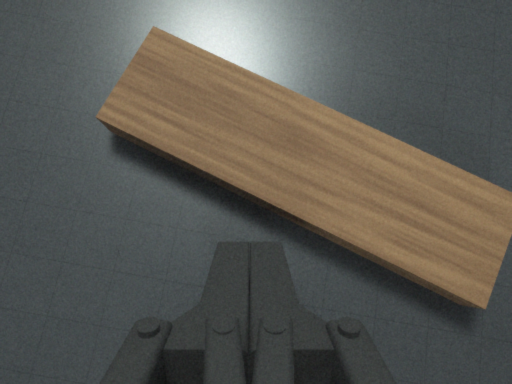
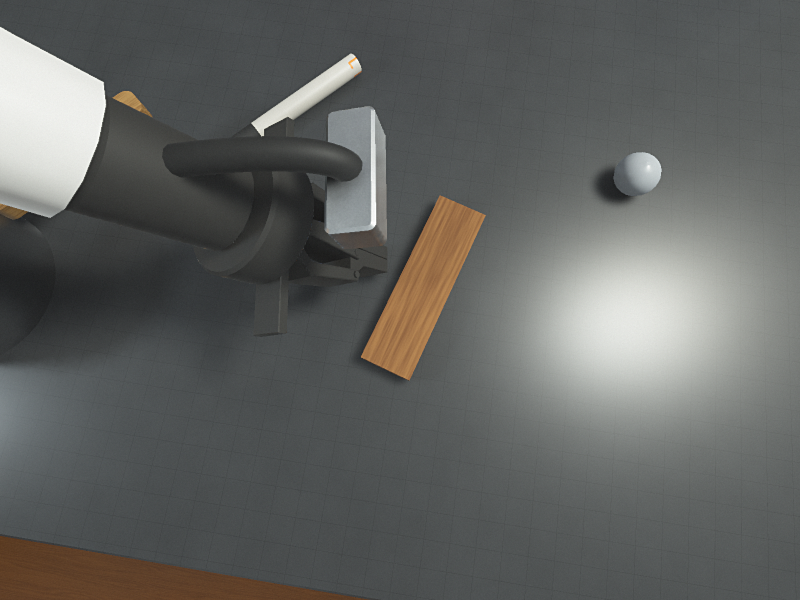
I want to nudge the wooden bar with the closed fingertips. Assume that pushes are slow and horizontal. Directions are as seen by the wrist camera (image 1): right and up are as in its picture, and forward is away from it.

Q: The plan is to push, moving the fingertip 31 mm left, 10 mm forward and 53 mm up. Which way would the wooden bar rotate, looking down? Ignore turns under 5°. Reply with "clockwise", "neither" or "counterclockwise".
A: clockwise
